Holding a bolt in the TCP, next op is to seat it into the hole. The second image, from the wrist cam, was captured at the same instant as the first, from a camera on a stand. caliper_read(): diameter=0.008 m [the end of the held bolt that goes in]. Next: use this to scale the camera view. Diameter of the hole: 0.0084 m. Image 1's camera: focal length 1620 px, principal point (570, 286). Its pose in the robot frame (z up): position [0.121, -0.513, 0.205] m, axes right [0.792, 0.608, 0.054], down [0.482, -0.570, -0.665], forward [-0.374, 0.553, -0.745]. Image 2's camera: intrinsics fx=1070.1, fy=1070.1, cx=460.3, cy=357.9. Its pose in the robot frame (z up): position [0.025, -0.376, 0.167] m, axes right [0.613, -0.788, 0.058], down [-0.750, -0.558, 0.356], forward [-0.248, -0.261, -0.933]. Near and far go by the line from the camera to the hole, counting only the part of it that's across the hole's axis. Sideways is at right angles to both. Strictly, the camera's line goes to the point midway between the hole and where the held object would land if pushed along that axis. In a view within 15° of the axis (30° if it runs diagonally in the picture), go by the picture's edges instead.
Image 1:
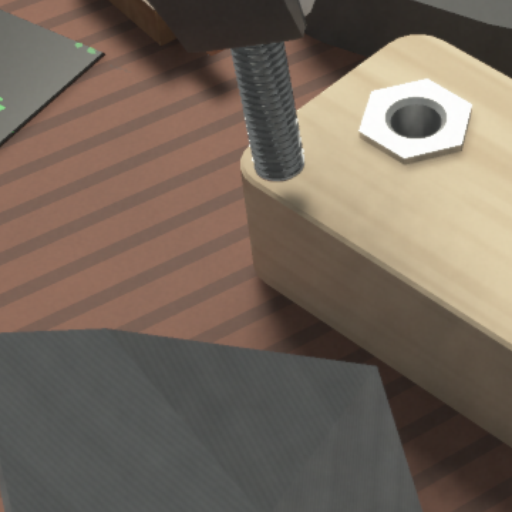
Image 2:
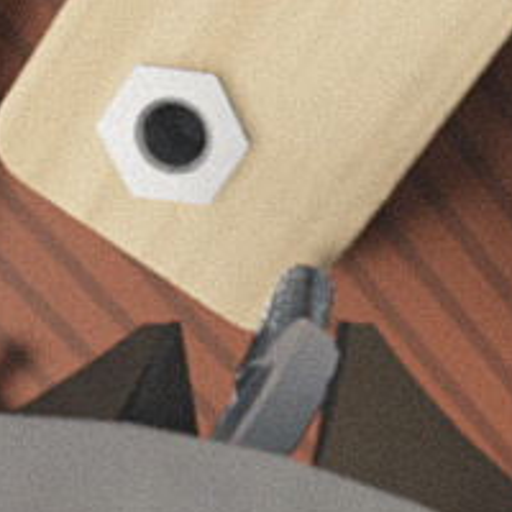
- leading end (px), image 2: (305, 290)
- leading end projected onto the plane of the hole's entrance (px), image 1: (282, 183)
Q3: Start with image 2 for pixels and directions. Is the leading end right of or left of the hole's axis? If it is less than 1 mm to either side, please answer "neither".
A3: right
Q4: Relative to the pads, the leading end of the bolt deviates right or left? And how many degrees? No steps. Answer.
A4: 0.0 degrees
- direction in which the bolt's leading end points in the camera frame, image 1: [0.02, 0.71, 0.71]
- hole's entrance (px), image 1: (416, 117)
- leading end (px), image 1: (280, 166)
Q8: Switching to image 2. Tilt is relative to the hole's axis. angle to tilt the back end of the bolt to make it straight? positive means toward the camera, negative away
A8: +5.1°
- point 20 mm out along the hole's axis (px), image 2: (138, 165)
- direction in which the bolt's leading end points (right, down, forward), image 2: [0.00, -0.42, 0.91]
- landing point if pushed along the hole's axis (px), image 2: (307, 282)
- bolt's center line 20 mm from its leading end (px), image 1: (260, 62)
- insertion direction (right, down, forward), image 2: [-0.06, -0.36, 0.93]
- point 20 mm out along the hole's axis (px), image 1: (413, 20)
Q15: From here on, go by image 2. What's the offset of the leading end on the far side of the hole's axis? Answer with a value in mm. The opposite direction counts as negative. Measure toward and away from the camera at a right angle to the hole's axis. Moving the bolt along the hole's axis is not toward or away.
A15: 8.0
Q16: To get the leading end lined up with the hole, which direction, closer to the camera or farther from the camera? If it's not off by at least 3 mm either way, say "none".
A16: closer
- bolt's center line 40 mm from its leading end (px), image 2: (252, 436)
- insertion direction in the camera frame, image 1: [-0.05, 0.67, 0.74]
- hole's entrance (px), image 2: (173, 136)
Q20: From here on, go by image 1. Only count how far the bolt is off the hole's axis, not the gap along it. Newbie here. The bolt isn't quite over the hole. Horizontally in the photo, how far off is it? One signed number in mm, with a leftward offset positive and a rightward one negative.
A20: +21.9 mm
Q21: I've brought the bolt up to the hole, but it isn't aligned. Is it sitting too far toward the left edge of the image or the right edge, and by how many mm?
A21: The left edge, 21.9 mm
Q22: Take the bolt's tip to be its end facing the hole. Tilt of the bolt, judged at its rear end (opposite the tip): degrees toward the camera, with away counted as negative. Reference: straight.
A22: -3.8°
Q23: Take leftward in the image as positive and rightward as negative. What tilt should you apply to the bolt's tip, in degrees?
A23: 3.5°
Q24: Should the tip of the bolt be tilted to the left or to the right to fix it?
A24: The tip should be tilted to the left.
